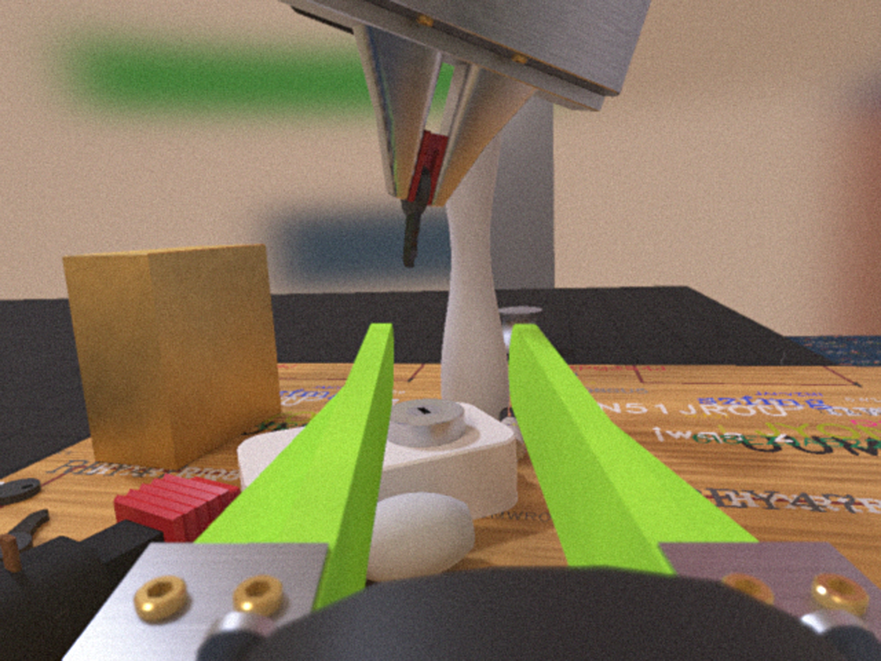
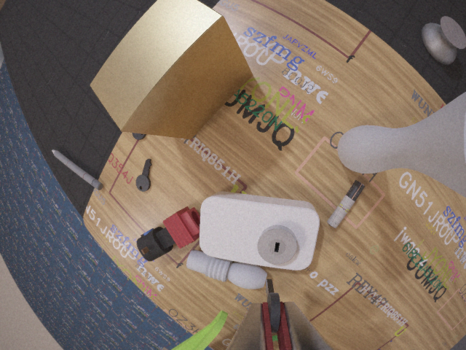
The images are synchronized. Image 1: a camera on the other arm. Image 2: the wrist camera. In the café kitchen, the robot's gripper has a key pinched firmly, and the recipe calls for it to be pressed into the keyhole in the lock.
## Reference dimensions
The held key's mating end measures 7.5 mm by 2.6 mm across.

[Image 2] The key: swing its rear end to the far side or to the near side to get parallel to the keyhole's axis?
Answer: Far side
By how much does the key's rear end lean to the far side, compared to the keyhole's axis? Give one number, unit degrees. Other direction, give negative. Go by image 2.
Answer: -4
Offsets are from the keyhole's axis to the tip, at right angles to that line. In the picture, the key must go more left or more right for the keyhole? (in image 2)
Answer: More right
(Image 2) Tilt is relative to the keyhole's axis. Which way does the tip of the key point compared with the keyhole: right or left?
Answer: Left
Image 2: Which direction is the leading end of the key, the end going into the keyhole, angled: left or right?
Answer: left
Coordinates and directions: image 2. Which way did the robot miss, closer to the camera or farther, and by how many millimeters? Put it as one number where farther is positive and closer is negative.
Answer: -2.6 mm
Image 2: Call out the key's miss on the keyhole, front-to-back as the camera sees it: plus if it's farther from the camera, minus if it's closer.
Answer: -2.6 mm
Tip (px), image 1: (409, 267)
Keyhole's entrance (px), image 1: (424, 410)
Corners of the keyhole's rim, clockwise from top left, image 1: (416, 408), (424, 406), (432, 413), (424, 414)
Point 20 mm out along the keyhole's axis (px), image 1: (421, 358)
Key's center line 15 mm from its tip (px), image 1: (412, 225)
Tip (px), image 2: (268, 282)
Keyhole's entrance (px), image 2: (276, 247)
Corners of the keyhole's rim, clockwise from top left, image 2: (275, 242), (279, 242), (278, 252), (274, 251)
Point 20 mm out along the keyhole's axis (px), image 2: (275, 259)
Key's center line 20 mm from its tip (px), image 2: (271, 303)
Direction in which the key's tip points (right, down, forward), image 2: [0.08, -0.05, 1.00]
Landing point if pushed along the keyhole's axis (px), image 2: (275, 243)
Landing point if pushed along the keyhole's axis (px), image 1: (416, 409)
